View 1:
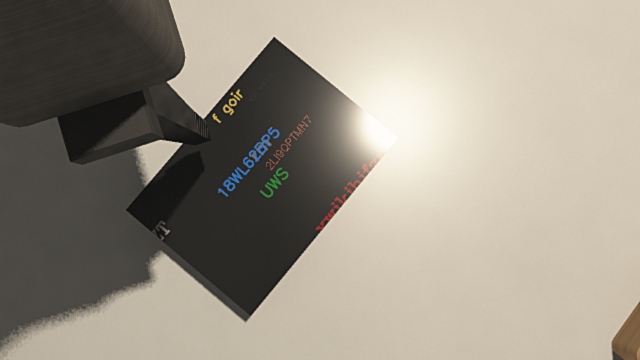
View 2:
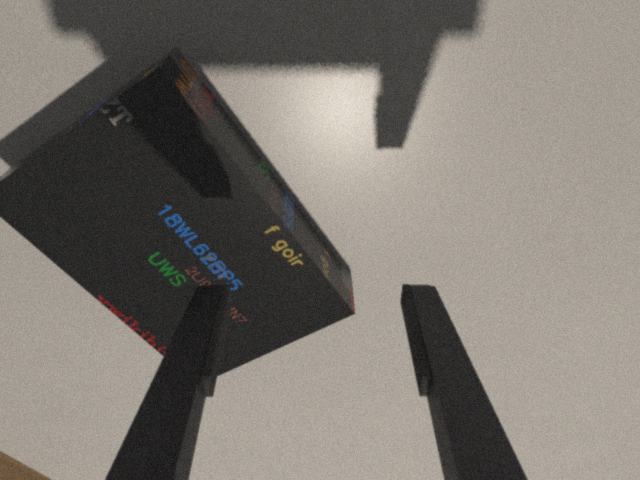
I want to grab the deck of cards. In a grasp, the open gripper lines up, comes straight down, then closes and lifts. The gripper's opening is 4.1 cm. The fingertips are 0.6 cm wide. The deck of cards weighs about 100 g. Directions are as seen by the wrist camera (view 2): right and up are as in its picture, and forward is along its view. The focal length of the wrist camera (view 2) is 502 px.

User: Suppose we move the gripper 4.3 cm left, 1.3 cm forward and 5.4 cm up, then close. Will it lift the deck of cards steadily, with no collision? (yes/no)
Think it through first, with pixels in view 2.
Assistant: Open fingertips: (79, 85) and (232, 85)
Their height above the table: 0.9 cm
Way in: clear.
The fingers overlap it by 1.0 cm from their tips.
They meet a corner or a slope.
That's too steep for friction to hold.
Answer: no

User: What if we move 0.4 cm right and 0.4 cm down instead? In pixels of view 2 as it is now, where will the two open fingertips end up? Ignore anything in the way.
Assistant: (246, 308) and (416, 308)

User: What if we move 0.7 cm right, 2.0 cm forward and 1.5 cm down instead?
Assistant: (270, 337) and (415, 337)

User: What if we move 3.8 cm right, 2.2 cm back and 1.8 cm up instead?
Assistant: (401, 214) and (607, 213)
